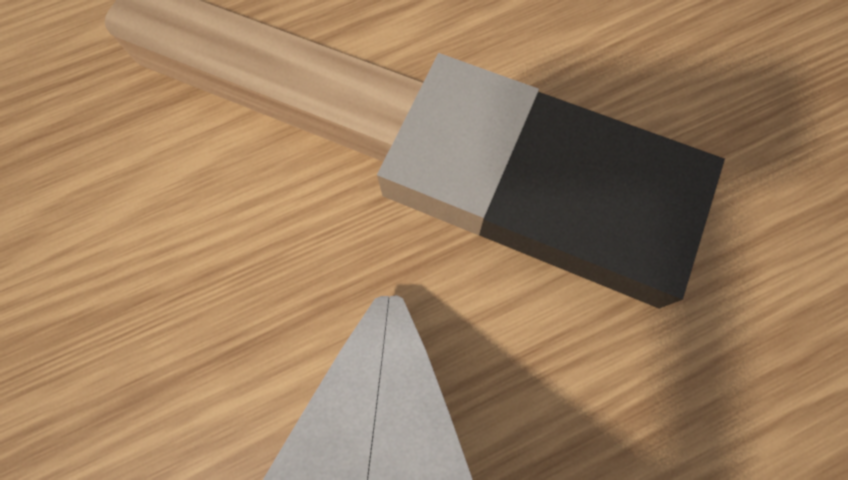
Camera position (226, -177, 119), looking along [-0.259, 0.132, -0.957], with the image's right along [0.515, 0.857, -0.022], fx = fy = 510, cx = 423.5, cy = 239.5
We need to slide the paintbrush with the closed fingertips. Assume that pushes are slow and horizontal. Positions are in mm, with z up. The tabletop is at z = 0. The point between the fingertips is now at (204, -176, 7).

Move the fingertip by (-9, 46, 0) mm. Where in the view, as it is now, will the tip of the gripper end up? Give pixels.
(537, 173)

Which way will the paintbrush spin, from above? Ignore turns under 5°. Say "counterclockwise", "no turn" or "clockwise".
counterclockwise
